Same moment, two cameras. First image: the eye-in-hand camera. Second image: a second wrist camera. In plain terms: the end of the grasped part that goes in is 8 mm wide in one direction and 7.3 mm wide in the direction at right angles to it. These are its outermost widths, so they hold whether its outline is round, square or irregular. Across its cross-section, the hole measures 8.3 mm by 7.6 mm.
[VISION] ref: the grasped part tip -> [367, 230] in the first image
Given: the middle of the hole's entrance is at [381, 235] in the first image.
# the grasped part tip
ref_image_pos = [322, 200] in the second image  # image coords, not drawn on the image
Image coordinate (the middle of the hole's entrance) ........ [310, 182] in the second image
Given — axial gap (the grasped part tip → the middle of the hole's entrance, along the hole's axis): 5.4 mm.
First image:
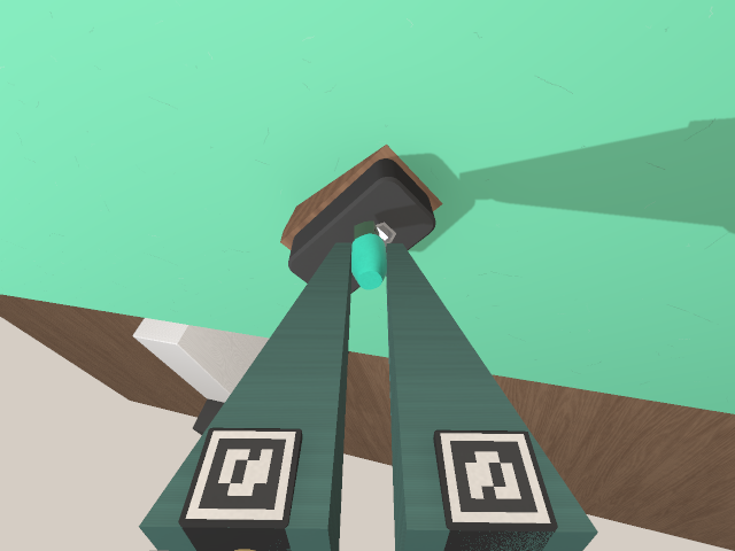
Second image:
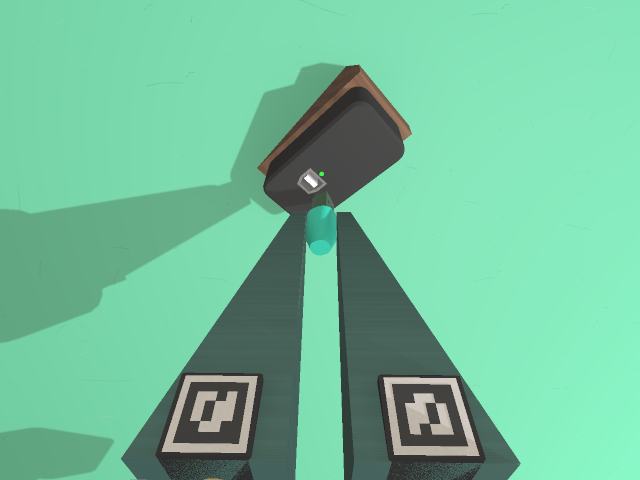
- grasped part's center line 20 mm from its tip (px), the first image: [369, 260]
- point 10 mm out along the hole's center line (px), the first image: [382, 249]
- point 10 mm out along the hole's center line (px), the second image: [309, 194]
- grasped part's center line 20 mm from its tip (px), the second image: [321, 228]
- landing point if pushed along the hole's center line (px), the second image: [323, 193]
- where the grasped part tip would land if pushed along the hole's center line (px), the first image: [367, 222]
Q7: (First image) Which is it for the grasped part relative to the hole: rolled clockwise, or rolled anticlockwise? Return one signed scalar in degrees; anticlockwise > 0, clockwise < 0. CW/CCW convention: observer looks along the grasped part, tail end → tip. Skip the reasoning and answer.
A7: -18.8
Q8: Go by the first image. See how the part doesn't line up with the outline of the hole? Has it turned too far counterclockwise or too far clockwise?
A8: clockwise
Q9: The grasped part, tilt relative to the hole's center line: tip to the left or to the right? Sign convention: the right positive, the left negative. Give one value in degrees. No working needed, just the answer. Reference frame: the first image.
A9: 0.0
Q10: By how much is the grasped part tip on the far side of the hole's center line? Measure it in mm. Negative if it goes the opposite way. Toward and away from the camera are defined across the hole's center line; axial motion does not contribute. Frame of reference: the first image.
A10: -6.1
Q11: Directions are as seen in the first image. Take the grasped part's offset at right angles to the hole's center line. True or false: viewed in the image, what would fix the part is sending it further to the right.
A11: True
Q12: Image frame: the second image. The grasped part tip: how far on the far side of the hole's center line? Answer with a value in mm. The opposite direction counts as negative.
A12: +5.3
